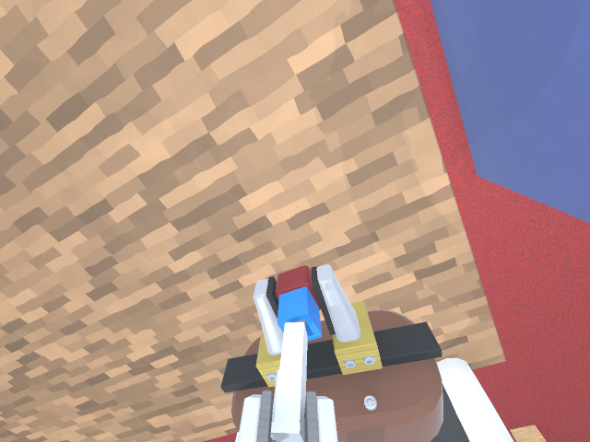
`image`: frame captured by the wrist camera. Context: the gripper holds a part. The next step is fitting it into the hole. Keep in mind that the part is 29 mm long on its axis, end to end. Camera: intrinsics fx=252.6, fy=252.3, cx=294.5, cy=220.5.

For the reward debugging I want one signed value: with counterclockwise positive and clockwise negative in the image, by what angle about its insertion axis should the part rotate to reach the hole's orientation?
15°
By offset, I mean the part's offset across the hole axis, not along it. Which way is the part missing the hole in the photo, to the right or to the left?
It's missing it to the left.
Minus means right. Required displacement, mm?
-1 mm
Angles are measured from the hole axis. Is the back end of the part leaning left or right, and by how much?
Left, 4°
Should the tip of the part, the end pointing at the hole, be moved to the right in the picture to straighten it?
No
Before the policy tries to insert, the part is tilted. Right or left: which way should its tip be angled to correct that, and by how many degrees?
Left, 4 degrees
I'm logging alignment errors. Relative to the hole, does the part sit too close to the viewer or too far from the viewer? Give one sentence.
It sits too close to the viewer.
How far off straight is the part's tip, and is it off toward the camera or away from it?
5°, toward the camera
